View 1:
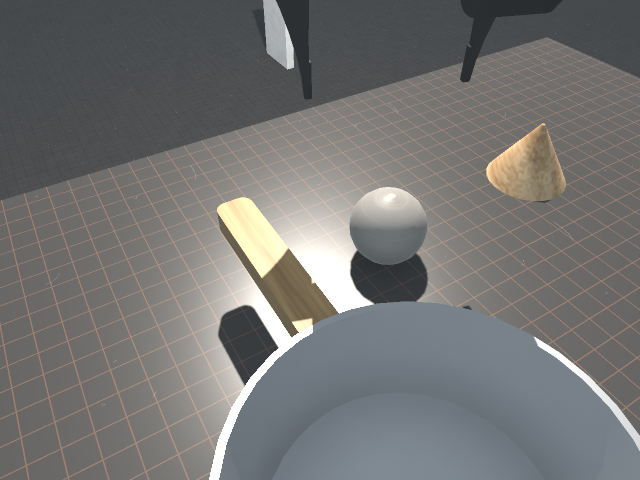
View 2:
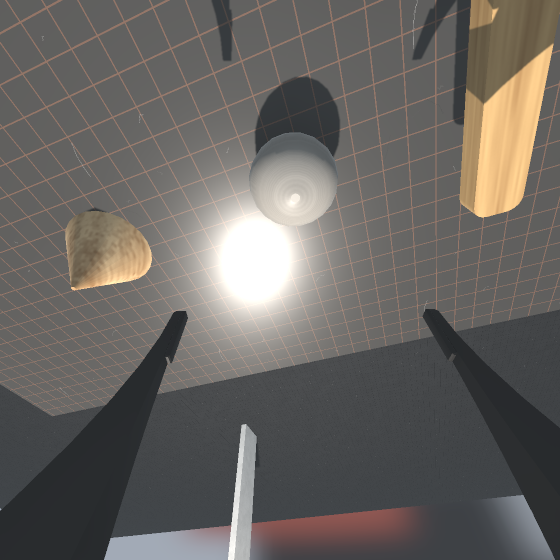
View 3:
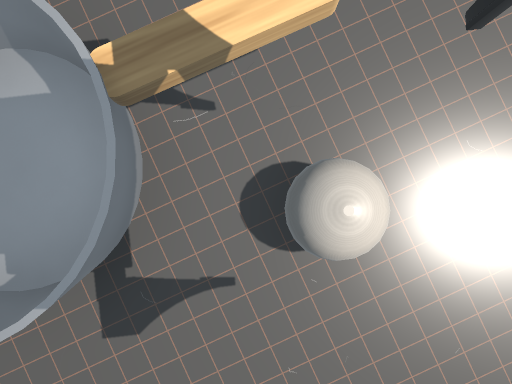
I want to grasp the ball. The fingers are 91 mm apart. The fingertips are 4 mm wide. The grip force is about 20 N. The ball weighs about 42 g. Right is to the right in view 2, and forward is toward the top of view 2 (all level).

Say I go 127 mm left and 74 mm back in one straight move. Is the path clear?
Yes
